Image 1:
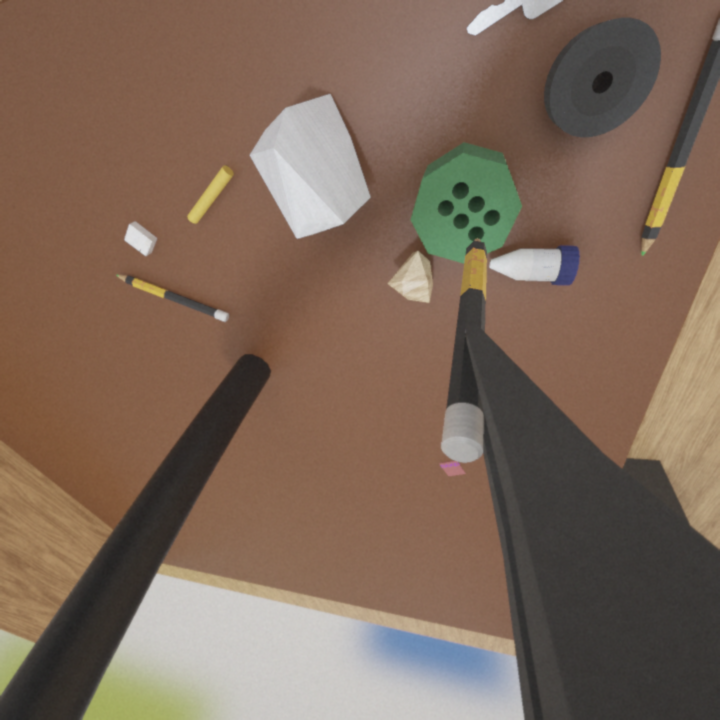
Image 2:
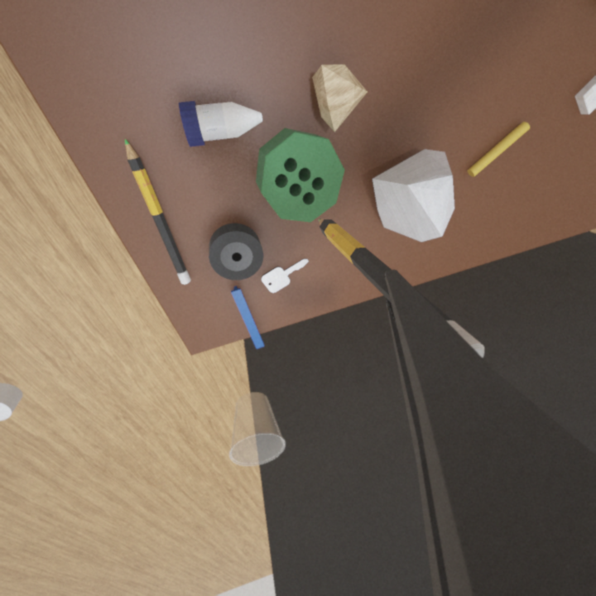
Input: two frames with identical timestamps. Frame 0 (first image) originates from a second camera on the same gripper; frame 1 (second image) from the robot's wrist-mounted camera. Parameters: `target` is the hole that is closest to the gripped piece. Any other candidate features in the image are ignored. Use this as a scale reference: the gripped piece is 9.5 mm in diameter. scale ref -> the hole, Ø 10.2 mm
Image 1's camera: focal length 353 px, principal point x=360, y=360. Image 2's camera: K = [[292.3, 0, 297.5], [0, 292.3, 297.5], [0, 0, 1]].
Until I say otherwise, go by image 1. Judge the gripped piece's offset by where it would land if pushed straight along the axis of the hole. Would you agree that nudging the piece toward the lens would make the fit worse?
Yes

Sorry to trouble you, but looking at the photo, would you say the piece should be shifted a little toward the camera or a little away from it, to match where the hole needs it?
away

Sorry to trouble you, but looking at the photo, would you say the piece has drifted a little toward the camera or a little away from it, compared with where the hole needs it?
toward

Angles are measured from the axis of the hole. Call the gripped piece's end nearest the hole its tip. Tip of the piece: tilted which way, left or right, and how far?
2° to the right

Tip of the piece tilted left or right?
Right
